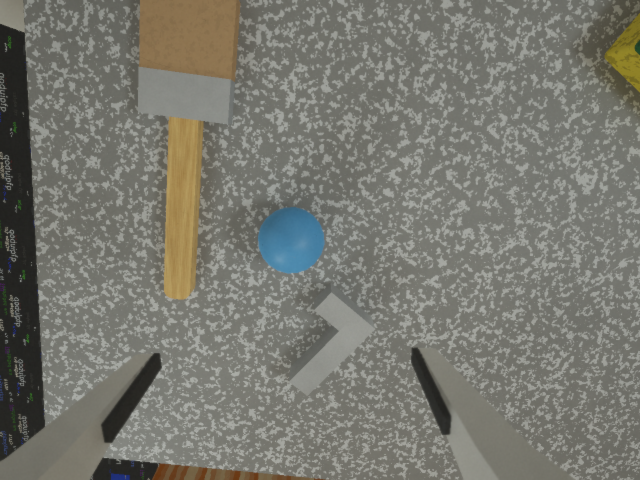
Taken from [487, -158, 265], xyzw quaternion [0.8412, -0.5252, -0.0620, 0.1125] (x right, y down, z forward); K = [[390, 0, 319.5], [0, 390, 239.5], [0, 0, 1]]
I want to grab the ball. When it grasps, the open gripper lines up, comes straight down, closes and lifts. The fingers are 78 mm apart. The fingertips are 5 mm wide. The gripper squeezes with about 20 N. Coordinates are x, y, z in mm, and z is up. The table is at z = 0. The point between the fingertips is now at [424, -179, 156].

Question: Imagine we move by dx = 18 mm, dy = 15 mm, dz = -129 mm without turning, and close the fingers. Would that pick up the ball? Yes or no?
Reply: No

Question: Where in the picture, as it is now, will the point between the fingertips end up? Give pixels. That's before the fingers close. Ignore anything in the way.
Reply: [291, 210]

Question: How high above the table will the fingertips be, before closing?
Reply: 26 mm

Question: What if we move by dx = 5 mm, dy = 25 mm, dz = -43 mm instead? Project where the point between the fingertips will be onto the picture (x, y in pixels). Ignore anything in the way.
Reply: [244, 266]

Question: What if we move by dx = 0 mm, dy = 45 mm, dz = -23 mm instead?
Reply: [177, 273]

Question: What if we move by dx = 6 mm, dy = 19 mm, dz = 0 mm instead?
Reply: [237, 316]

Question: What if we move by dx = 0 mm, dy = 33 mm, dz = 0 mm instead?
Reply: [187, 315]

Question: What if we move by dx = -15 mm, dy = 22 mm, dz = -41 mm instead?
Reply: [229, 312]

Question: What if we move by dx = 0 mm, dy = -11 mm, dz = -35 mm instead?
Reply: [318, 320]

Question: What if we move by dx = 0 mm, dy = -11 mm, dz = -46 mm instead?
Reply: [316, 308]

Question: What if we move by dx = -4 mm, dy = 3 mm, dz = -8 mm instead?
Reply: [274, 349]
